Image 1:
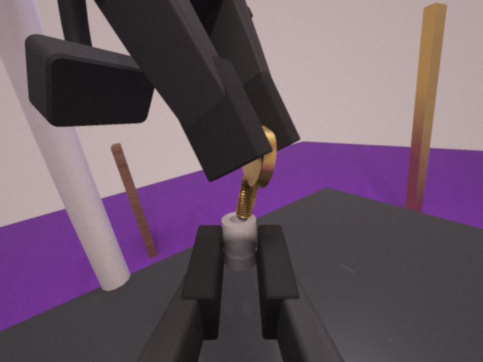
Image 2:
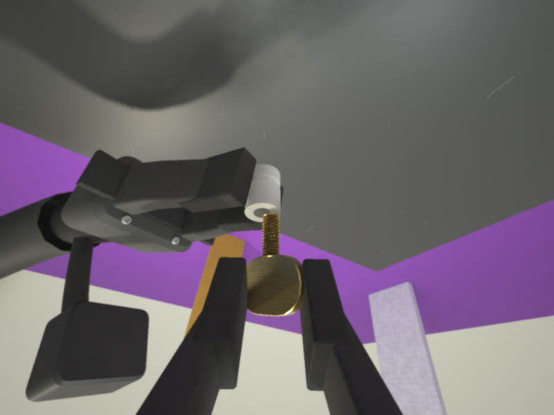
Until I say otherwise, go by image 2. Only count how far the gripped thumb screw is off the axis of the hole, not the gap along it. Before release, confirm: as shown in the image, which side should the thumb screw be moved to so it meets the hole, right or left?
Left
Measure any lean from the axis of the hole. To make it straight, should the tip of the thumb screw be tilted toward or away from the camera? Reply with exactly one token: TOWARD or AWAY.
AWAY
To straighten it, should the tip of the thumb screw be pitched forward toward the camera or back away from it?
The tip should be pitched back away from the camera.
